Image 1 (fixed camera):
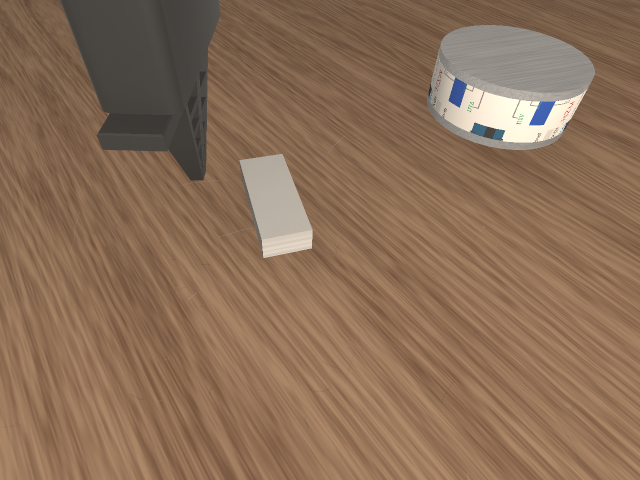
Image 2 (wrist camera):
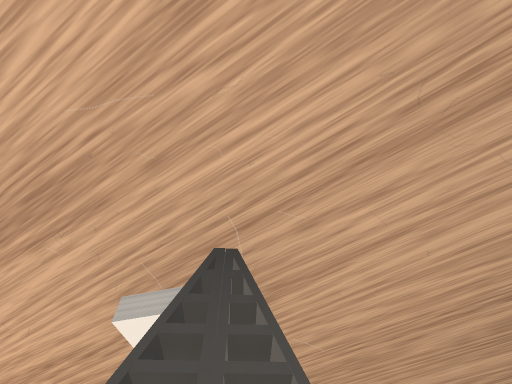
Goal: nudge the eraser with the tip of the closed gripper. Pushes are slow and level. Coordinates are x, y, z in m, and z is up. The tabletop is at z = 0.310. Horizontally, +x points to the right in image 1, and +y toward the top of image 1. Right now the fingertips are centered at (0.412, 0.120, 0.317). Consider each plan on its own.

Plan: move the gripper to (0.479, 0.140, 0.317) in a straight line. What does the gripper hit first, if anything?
The eraser

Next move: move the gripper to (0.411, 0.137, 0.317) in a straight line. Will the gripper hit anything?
No.

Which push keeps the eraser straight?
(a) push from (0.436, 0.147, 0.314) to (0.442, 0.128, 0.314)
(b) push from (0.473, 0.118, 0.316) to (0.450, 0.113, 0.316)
(a)

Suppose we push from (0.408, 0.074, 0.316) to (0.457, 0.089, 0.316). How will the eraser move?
It slides, and turns counterclockwise by about 30° (seen from above).

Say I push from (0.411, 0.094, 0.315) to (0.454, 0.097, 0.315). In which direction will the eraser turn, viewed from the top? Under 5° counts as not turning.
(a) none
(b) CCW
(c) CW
b

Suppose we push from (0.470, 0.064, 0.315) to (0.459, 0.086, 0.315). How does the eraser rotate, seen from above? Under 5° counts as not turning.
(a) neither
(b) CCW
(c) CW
a

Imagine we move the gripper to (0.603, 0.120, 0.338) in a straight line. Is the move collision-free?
No

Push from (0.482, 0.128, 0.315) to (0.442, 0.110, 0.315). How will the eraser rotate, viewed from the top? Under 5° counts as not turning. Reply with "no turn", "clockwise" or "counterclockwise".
counterclockwise

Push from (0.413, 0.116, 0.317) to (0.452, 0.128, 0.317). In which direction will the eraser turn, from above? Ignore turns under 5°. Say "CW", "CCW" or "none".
CW
